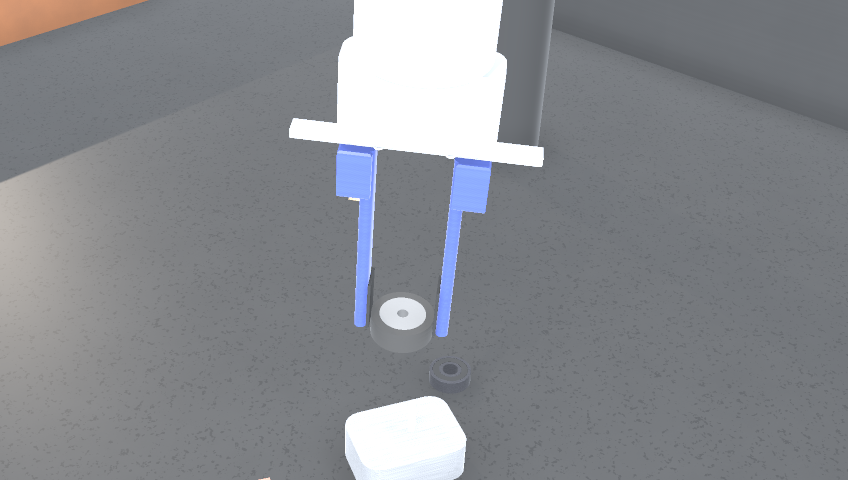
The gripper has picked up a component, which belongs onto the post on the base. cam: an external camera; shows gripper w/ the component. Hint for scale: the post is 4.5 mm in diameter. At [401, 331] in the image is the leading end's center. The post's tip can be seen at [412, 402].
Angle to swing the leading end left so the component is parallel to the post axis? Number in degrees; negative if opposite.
-2
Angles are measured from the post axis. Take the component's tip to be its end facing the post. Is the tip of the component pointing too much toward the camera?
No
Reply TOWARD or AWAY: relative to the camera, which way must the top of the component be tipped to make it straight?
AWAY
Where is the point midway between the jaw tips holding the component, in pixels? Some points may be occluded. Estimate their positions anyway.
[401, 321]
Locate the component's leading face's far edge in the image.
[402, 310]
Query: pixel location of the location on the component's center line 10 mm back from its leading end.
[402, 318]
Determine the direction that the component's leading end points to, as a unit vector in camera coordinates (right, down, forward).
[-0.07, 0.77, 0.64]
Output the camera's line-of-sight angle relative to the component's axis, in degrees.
46°
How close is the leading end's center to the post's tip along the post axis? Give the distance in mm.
53.1 mm
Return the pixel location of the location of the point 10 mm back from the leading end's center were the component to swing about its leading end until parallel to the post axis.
[401, 317]
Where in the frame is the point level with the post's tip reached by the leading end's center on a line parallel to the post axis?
[398, 402]
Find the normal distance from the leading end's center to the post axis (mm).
8.3 mm
